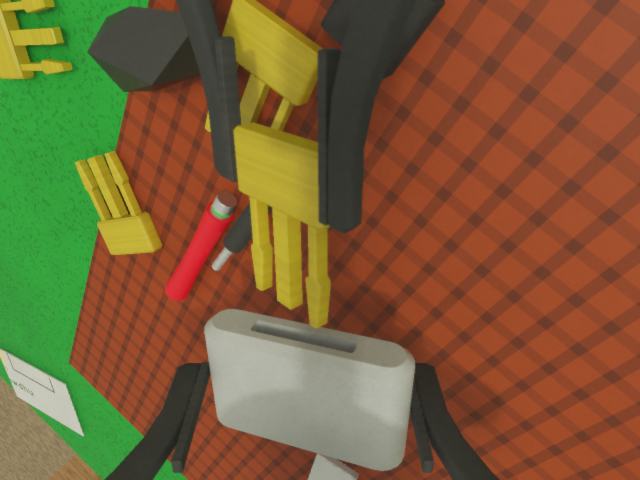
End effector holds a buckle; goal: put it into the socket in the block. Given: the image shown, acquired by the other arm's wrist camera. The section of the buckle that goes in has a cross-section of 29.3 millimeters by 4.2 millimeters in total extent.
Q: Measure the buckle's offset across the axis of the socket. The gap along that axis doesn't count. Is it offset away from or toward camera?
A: Away
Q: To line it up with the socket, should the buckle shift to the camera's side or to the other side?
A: the camera's side
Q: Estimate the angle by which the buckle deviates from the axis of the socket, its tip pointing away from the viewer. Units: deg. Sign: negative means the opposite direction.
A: -1.3
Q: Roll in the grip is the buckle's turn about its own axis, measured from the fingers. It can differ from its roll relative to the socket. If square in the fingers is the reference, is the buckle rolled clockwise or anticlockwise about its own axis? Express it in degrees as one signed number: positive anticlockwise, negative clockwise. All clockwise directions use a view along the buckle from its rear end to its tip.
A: 0.0
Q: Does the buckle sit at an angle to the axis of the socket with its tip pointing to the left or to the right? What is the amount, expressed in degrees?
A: 0.0°
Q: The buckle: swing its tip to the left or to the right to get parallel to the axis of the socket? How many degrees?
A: 0.0°
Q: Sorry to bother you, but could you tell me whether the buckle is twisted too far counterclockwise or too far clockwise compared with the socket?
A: Clockwise
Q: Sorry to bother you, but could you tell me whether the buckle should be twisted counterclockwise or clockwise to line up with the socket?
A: Counterclockwise
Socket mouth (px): (303, 335)
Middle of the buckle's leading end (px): (289, 303)
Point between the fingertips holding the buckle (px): (278, 199)
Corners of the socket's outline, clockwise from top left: (257, 319), (358, 341), (353, 353), (249, 330)
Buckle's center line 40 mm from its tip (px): (284, 163)
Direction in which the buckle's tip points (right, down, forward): [0.01, 0.89, 0.46]
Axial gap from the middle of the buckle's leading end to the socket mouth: 8.0 mm
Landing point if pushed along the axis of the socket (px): (290, 326)
